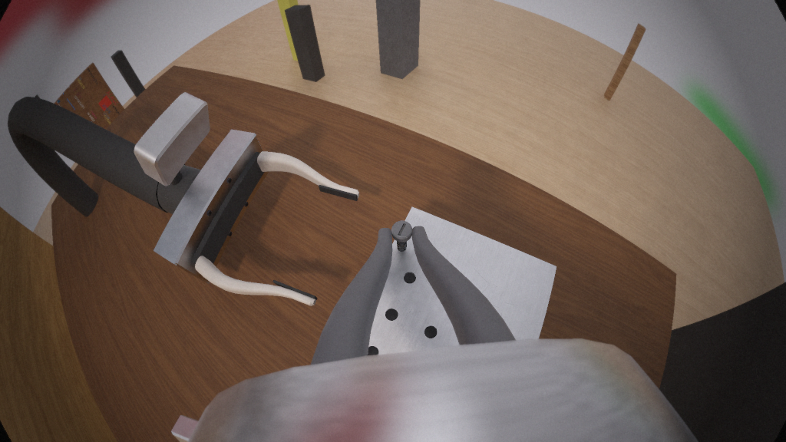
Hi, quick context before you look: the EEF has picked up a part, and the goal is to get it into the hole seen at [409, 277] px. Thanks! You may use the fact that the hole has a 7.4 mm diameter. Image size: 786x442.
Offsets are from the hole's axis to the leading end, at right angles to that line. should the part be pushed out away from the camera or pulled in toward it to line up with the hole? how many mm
pulled in toward the camera, 19 mm

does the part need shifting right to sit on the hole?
yes

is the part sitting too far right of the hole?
no

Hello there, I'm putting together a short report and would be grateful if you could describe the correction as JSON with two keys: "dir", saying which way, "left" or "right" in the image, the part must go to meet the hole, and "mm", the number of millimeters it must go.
{"dir": "right", "mm": 6}
